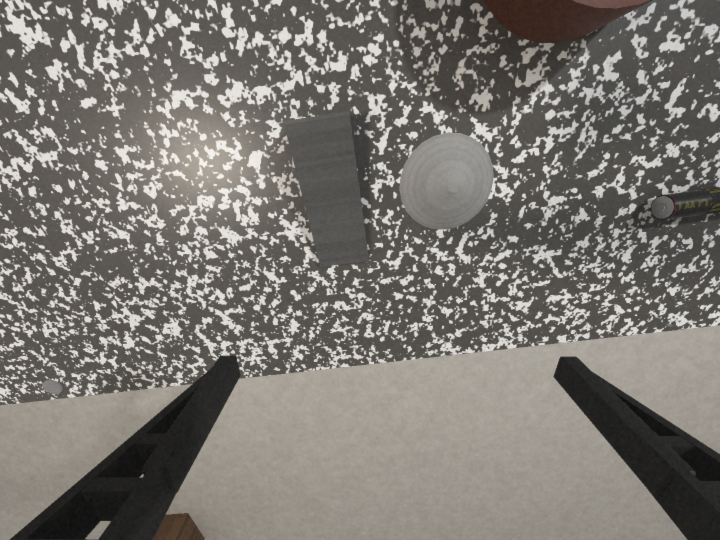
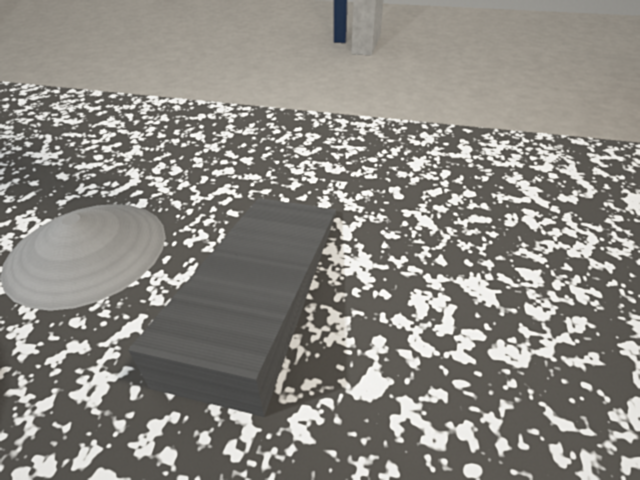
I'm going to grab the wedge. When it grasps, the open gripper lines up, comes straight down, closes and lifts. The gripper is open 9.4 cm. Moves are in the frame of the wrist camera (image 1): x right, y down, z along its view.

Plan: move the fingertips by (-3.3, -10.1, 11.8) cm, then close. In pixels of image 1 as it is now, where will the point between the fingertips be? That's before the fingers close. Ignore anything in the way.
(329, 168)

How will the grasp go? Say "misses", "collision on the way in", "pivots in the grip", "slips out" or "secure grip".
secure grip

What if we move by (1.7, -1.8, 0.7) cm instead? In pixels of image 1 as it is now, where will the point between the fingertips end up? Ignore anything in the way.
(446, 301)

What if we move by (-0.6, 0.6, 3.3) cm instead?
(372, 353)

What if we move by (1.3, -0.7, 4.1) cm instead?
(414, 318)

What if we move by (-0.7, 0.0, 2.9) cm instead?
(370, 341)
